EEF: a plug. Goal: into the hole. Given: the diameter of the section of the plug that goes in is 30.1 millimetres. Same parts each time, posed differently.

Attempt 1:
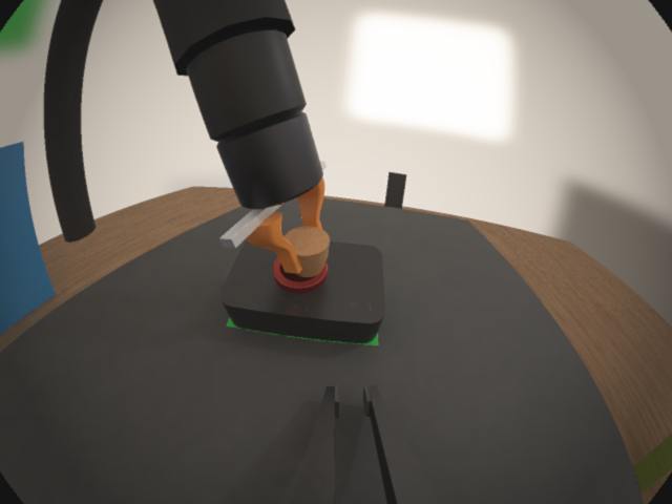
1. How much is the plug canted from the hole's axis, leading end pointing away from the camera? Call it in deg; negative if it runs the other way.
-1
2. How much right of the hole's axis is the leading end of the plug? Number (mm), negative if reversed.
+6.1
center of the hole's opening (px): x=299, y=266
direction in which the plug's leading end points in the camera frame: [-0.03, 0.74, 0.67]

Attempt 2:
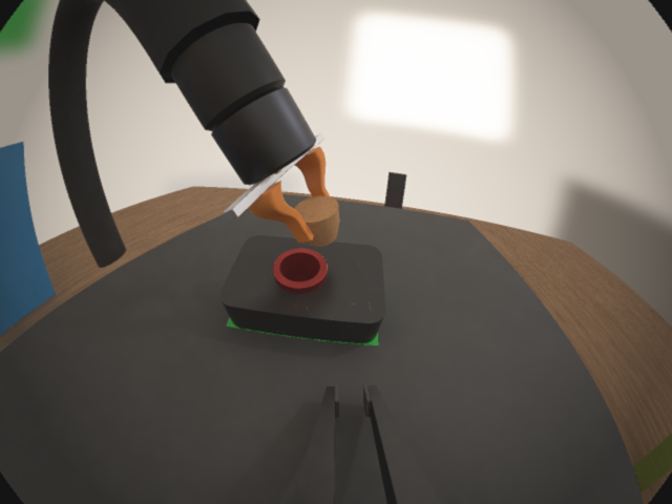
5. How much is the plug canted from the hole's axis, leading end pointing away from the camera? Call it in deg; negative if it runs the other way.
0
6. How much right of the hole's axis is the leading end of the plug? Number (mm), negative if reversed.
+17.1
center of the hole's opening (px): x=299, y=266
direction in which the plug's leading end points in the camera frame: [0.14, 0.71, 0.69]
